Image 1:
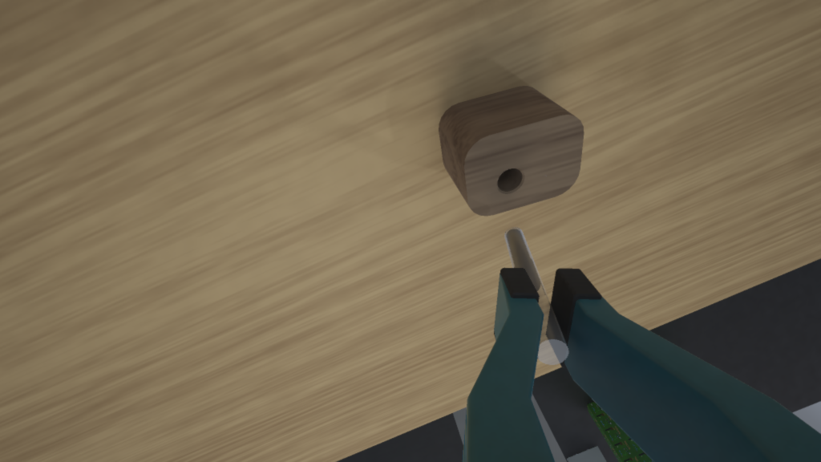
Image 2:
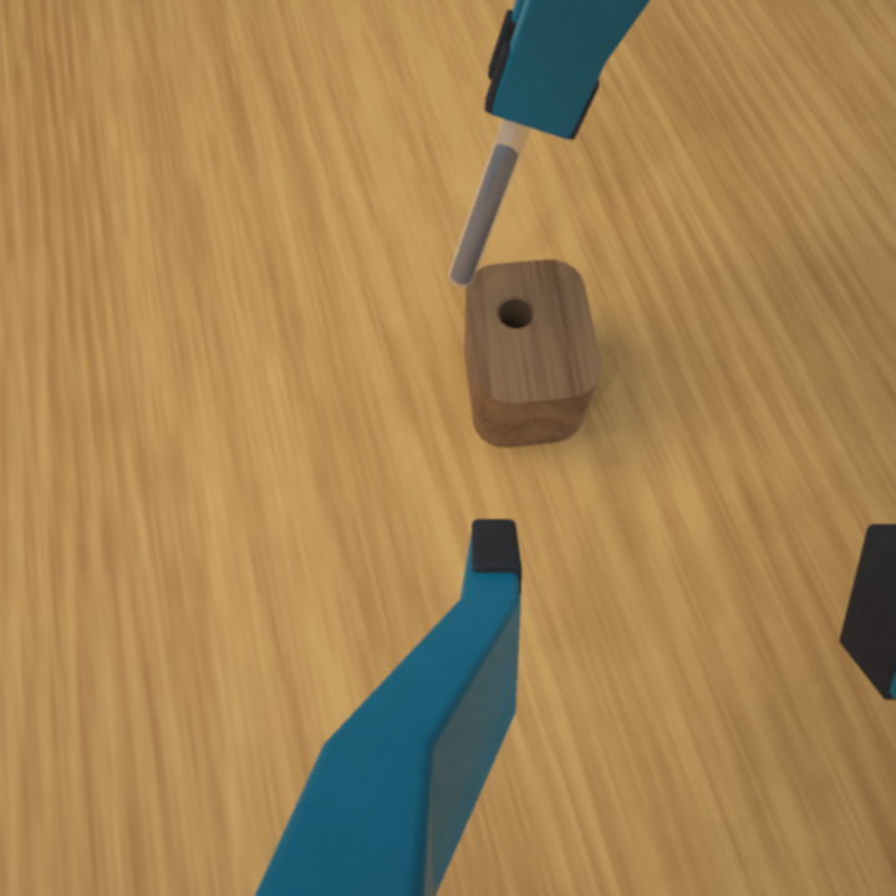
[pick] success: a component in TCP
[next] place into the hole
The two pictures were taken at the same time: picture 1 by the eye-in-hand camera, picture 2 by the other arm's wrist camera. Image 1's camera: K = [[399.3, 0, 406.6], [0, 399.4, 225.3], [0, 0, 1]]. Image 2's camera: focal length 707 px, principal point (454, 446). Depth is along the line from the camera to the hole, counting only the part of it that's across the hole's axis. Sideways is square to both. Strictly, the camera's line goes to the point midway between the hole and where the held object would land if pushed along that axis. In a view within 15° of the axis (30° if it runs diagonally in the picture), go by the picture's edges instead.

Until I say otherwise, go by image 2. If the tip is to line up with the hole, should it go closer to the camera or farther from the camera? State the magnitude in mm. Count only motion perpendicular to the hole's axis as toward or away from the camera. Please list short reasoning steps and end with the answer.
Image 2: tip at (459, 280), hole at (516, 312)
Image 1: tip at (513, 234), hole at (510, 181)
Let g be the gap along the axis, d the offset away from image 2's camera, and s the offset to the right in image 2
s ≈ -20.1 mm
In image 2 it looks 8.1 mm out along the axis: 0.55 g + 0.83 d + 0.06 s = 8.1
In image 1 it looks 20.1 mm out along the axis: 0.65 g - 0.5 d - 0.57 s = 20.1
Solving: g = 14.5 mm, d = 1.6 mm
So: closer, 1.6 mm
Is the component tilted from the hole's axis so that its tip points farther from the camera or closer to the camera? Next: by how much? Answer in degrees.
closer, 20 deg
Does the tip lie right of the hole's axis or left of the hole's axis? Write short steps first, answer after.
Tip at (459, 280), hole at (516, 312)
Gap along the axis ≈ 14.4 mm
Pushed straight in, it lands at (459, 304)
Its miss has a component of 57.2 px left
Scale that way ≈ 2.84 px/mm
Offset = 57.2 / 2.84 = 20.1 mm
So: left
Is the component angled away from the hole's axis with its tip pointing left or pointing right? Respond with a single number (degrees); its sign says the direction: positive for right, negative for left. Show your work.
Tip at (459, 280)
50 mm back along its center line: (511, 139)
If it were straight, that would be at (460, 169)
The difference has a component of 47.4 px right
At about 3.62 px/mm, that's 47.4 / 3.62 = 13.1 mm
Its tail end leans asin(13.1 / 50) = 15° that way, so its tip points left
So: -15
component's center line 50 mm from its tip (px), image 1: (531, 290)
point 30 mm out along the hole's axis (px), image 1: (542, 218)
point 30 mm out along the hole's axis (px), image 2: (523, 259)
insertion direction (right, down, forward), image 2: [0.00, 0.38, 0.93]
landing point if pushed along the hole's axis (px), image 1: (501, 217)
